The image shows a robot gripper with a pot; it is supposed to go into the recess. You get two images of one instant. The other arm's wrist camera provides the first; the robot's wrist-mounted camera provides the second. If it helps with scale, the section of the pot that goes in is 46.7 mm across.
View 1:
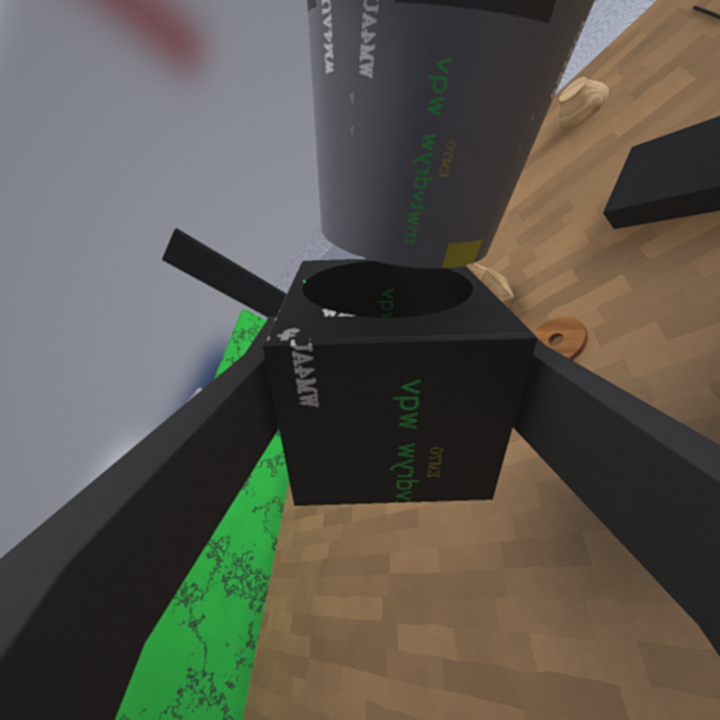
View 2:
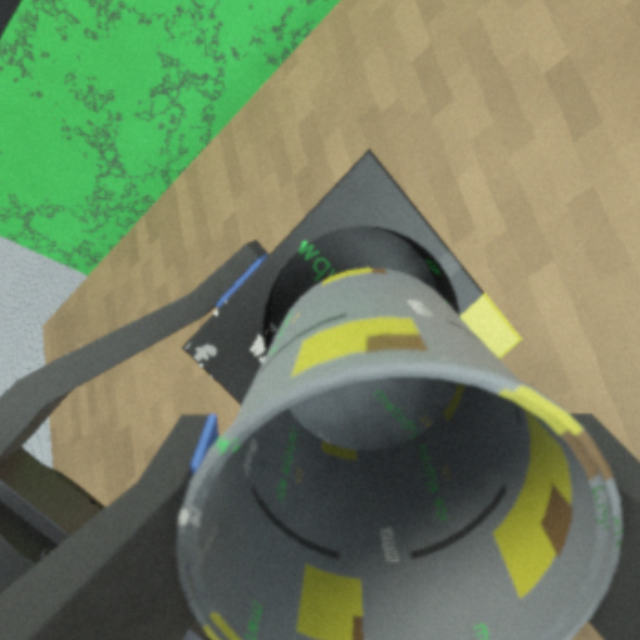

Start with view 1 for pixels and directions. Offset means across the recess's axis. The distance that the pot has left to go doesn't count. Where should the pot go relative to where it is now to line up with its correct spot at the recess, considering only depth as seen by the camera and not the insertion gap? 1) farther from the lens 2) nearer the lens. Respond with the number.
1

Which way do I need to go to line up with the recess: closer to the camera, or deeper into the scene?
Deeper into the scene.

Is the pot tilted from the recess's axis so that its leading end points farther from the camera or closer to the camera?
farther

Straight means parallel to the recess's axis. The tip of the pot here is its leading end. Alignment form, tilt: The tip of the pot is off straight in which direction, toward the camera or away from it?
The tip is off straight by 7° away from the camera.

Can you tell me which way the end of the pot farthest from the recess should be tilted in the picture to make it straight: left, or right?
Left

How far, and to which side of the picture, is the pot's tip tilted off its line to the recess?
7° to the left

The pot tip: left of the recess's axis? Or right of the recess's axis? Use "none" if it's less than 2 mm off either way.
right

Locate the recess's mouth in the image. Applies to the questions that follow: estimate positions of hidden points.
x=386, y=283

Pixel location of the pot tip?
x=404, y=233

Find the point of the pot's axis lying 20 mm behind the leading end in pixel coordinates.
x=418, y=151

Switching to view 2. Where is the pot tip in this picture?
x=368, y=367

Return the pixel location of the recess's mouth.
x=361, y=334

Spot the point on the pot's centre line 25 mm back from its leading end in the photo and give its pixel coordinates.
x=374, y=412

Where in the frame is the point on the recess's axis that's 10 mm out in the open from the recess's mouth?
x=364, y=341

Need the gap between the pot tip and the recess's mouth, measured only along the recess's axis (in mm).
15.4

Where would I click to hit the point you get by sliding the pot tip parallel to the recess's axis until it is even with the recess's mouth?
x=364, y=355

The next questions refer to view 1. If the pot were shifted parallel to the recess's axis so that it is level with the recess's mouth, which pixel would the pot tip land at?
x=402, y=286
